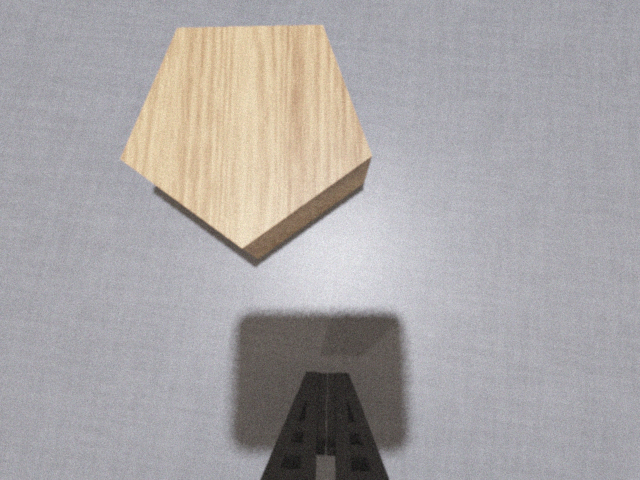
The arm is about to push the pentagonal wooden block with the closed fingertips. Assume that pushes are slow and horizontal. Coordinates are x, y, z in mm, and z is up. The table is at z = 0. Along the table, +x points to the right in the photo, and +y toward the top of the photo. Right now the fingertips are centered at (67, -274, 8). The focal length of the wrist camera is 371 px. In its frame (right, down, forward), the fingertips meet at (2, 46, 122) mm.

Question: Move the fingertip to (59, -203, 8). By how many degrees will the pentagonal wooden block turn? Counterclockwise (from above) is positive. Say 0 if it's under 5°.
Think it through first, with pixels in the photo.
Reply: The push goes from (327, 379) to (303, 173).
In the photo, it goes mostly up.
The center of mass is at (254, 137). Projected to the push's height, it's at (256, 143).
The push's line passes right of the center of mass.
Pushing up, right of the center of mass, turns it counterclockwise.
Answer: 10
